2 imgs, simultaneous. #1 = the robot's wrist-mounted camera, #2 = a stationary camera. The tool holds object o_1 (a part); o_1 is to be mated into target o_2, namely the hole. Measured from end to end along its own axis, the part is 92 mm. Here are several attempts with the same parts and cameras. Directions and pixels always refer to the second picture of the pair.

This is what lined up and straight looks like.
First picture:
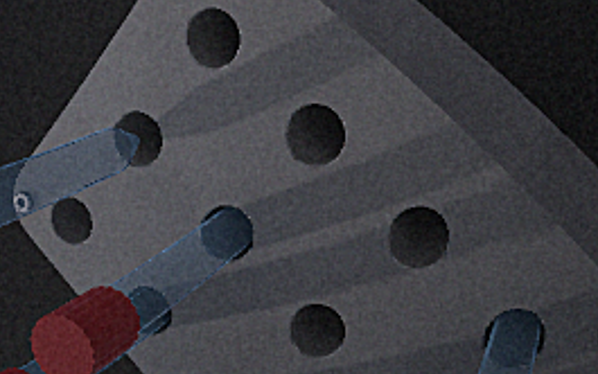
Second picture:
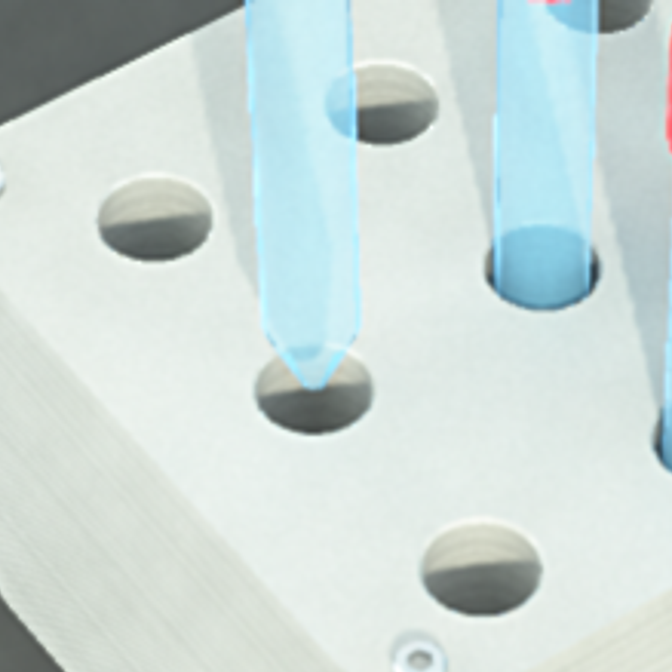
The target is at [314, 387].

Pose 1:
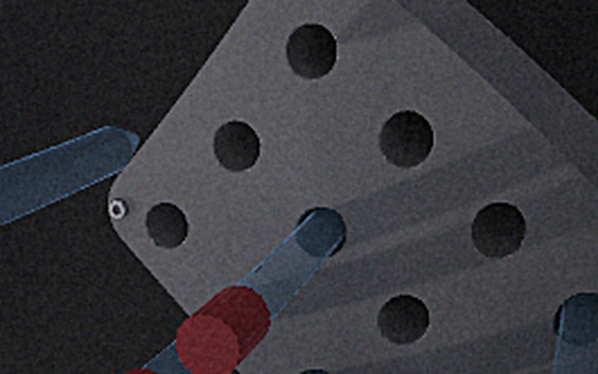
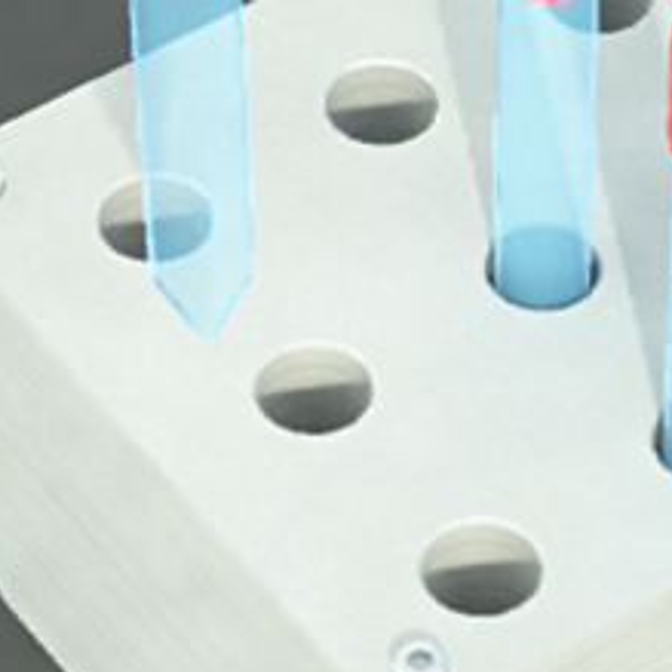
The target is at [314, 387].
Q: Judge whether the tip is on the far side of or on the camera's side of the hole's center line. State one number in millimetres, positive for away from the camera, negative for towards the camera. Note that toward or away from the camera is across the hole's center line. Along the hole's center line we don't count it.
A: -10.4
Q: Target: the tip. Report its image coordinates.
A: [205, 328]
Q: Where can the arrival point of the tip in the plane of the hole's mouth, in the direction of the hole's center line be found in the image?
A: [216, 479]
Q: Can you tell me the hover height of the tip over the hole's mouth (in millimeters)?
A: 20.4

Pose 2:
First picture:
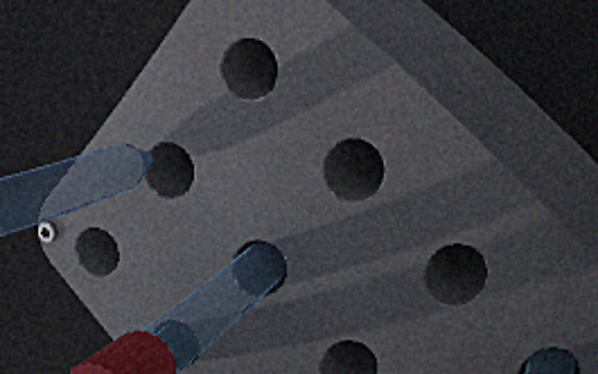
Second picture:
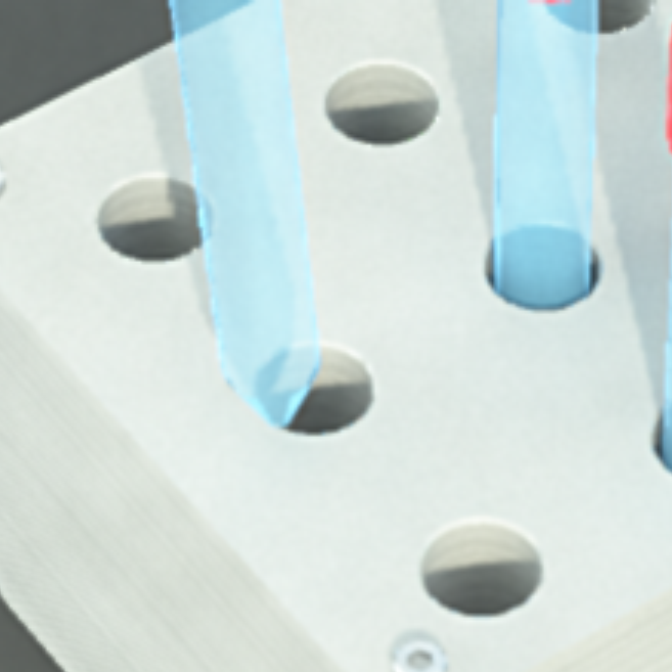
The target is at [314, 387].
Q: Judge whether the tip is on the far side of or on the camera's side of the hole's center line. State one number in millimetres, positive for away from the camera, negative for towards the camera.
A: -3.7
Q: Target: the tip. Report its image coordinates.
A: [277, 418]
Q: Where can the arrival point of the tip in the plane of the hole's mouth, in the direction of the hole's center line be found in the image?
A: [277, 419]
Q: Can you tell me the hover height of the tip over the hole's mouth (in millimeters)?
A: 0.2

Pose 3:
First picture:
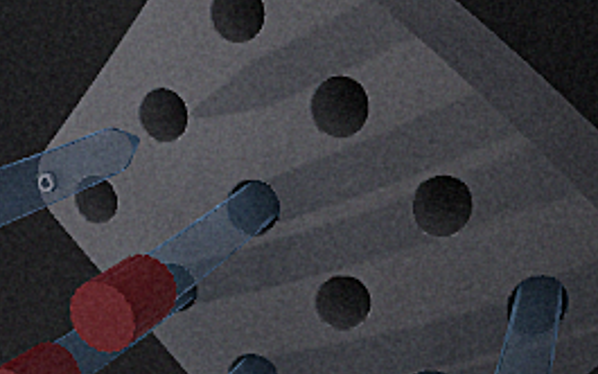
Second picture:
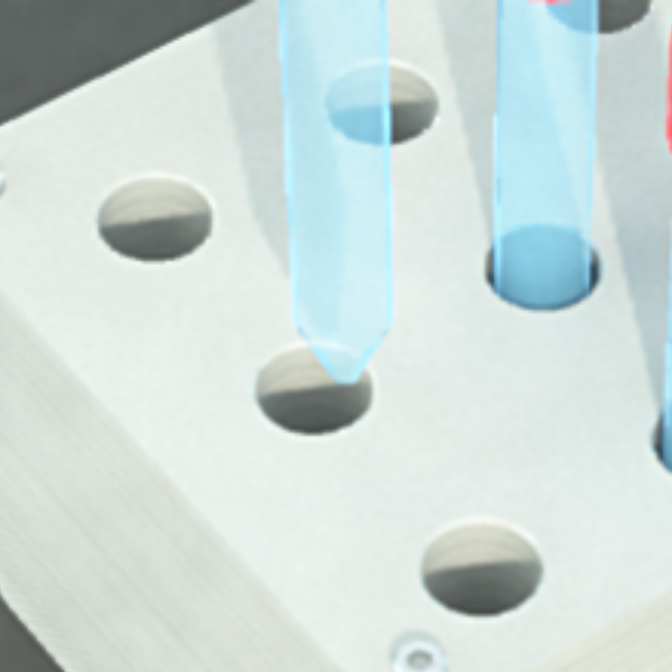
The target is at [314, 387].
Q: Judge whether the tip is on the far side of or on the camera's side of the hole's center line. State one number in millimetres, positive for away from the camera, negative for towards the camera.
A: -3.9
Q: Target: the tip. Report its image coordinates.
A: [345, 374]
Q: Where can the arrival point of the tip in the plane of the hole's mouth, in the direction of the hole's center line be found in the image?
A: [346, 419]
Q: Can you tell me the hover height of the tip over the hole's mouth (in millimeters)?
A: 6.1

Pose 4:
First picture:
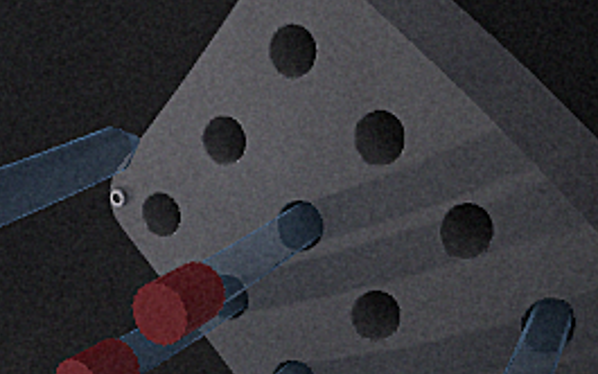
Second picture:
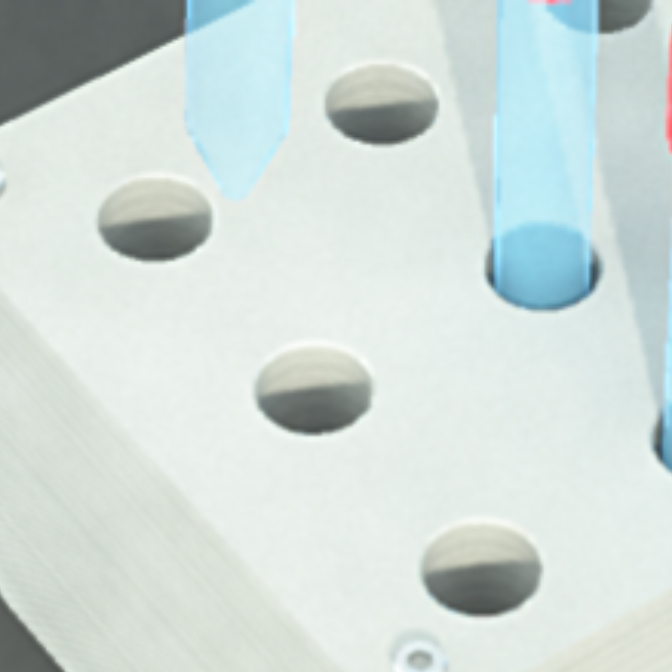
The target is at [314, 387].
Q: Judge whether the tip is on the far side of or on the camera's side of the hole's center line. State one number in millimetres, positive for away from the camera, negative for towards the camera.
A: -1.8
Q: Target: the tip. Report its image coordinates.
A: [234, 191]
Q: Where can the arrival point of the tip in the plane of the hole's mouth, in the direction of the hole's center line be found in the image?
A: [247, 405]
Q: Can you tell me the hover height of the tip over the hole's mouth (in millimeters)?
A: 28.3
